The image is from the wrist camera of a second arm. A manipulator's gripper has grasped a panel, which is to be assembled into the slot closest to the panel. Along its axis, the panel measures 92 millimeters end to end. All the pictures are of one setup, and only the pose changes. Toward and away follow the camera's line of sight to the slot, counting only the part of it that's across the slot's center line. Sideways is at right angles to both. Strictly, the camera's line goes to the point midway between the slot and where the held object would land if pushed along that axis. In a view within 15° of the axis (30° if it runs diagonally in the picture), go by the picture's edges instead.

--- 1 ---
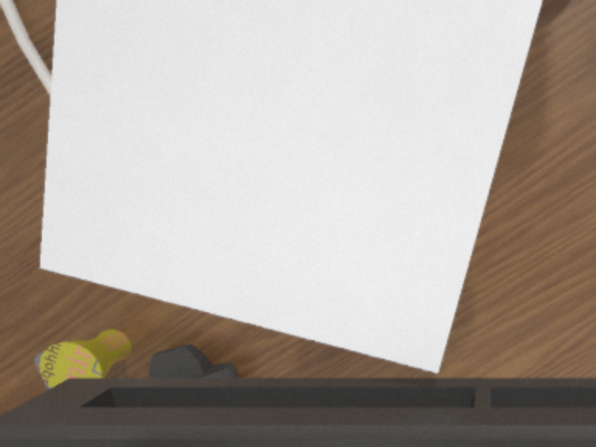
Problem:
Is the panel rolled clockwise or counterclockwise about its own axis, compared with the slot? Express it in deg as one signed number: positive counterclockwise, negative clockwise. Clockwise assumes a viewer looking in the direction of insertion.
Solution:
2
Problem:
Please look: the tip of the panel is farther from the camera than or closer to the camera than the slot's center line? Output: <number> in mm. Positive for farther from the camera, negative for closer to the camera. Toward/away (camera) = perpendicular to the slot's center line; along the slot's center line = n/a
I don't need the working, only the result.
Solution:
1.2
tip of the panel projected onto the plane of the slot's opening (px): [263, 396]
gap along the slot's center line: 12.8 mm

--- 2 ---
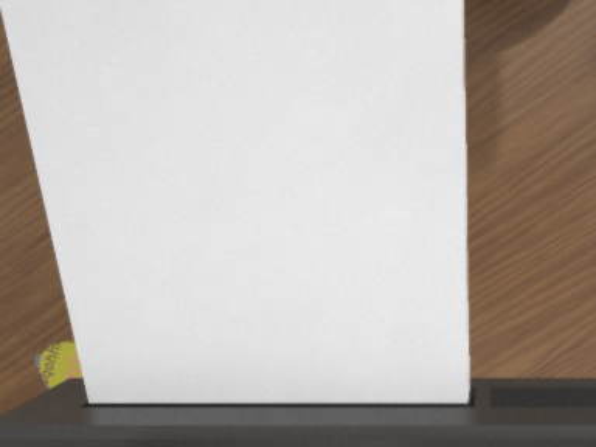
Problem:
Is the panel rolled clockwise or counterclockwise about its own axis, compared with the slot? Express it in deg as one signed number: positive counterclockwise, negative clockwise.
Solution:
0
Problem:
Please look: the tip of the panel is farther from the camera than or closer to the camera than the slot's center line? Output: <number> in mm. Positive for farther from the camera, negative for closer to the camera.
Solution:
0.0
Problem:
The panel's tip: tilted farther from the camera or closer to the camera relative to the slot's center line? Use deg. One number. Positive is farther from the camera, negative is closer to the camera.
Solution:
0
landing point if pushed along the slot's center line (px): [285, 397]
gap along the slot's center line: 0.2 mm

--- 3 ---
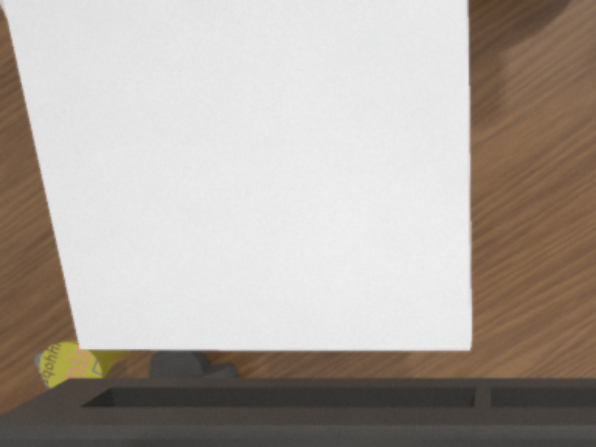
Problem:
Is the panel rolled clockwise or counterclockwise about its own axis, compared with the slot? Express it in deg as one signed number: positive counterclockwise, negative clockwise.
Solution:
0
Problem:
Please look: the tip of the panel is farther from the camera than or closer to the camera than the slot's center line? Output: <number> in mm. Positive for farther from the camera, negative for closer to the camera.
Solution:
-0.2
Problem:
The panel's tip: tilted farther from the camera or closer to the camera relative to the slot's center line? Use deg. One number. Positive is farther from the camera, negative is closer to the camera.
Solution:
0
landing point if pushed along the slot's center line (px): [288, 397]
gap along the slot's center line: 8.6 mm

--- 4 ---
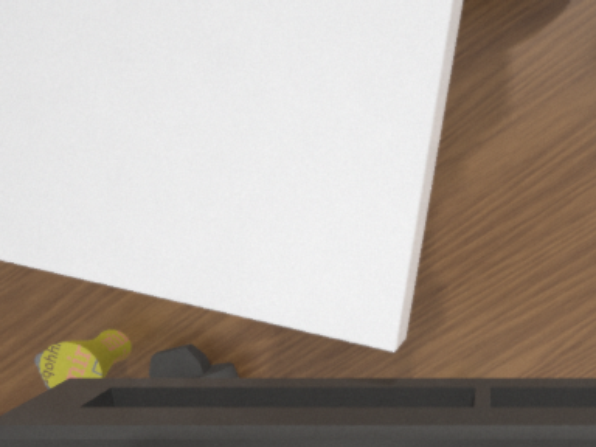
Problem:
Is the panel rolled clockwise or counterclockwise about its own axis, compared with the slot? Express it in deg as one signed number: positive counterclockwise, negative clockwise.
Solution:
-6
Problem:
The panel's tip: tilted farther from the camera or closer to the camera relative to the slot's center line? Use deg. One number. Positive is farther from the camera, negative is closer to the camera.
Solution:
6
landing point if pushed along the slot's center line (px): [221, 405]
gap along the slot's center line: 16.2 mm

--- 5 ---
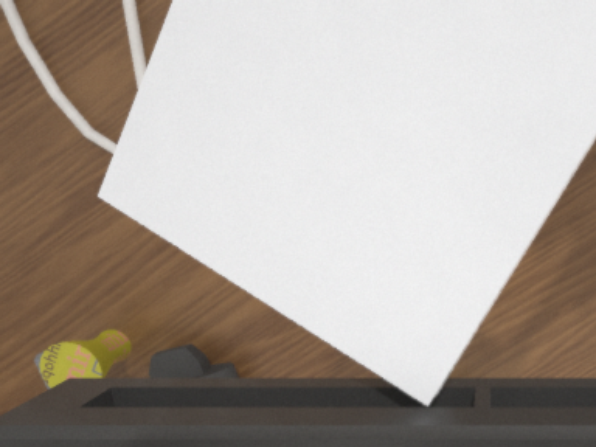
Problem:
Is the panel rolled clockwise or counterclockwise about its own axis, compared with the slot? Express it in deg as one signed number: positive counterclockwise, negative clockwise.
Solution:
-10
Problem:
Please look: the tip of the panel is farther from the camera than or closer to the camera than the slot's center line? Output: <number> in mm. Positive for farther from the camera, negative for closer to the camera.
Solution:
2.7
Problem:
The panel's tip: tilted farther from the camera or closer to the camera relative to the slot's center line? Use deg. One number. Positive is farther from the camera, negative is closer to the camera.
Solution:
12
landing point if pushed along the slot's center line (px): [284, 391]
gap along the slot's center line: 15.1 mm

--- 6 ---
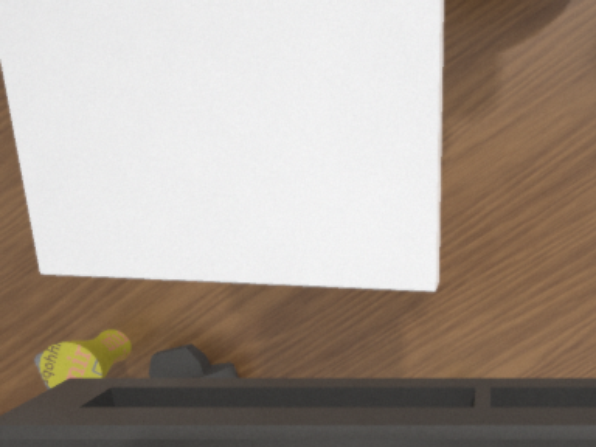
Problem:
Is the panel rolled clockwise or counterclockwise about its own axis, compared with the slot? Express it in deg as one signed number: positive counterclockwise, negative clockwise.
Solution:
0
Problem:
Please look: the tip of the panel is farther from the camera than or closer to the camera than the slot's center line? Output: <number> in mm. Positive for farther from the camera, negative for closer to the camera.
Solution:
4.2
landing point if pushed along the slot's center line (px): [261, 390]
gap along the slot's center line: 18.1 mm

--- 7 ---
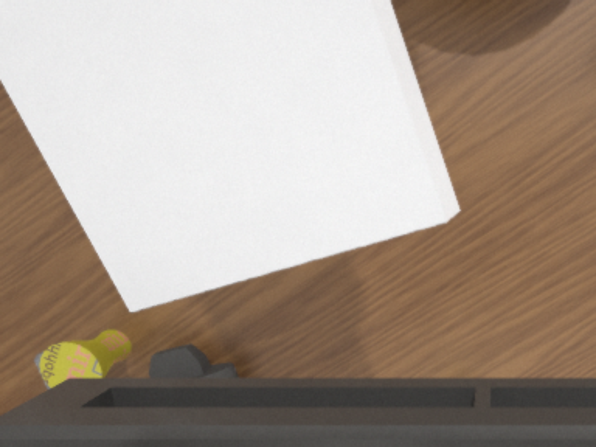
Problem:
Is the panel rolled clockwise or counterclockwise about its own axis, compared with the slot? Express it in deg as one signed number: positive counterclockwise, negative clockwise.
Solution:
-14
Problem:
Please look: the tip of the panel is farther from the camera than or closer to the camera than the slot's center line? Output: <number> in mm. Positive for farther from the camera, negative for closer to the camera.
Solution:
4.2
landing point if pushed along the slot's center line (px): [297, 386]
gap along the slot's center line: 19.8 mm

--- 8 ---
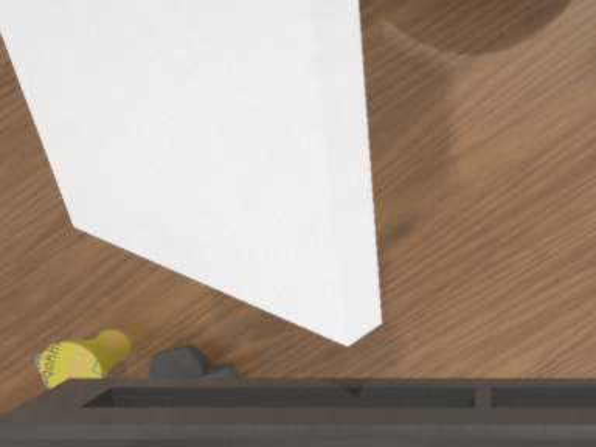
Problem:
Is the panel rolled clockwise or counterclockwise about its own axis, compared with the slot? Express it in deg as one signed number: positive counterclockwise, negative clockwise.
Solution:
-31
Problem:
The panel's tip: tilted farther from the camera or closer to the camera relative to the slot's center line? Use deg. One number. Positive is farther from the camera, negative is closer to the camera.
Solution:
18
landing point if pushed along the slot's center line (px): [231, 397]
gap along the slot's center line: 19.8 mm
